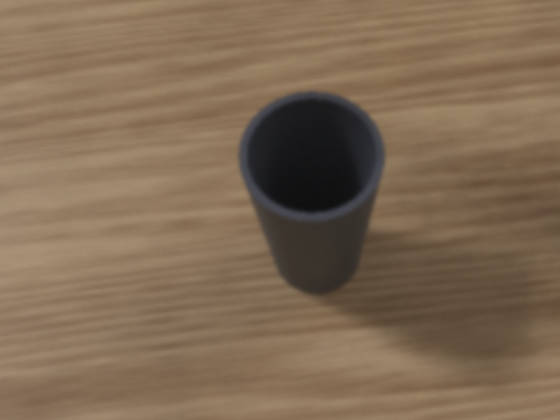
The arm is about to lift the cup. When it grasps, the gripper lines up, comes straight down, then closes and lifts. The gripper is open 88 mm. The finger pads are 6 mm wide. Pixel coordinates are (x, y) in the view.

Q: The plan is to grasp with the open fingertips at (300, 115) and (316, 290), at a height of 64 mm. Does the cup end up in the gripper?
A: Yes
